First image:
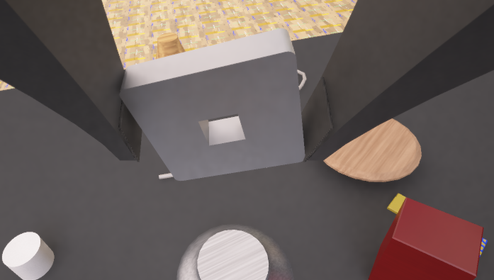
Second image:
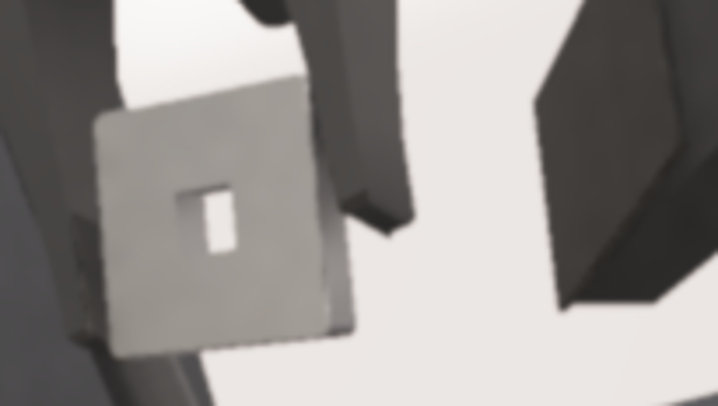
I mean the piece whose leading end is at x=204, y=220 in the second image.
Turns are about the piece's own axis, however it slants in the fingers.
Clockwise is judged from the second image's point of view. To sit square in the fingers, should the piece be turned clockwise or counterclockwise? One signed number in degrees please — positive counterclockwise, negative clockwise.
16.2
